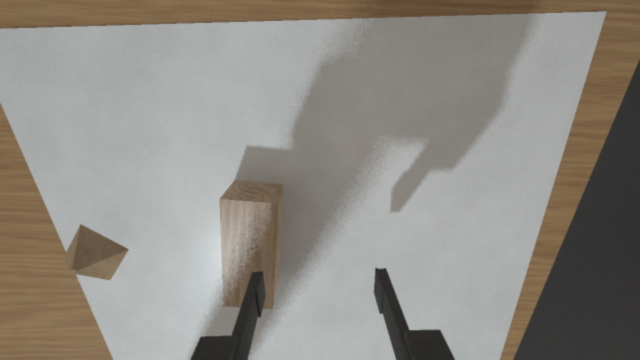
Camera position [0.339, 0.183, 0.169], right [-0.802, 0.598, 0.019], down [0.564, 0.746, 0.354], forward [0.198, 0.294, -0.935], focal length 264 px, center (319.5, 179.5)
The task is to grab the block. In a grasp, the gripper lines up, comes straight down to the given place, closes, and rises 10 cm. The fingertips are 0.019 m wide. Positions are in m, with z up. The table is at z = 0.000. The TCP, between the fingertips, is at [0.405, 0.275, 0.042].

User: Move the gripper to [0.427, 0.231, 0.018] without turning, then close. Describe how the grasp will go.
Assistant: It's held firmly, and lifts cleanly.

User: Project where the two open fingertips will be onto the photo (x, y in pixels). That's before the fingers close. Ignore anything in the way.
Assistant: [200, 229] and [301, 227]

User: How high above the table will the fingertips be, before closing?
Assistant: 0.018 m
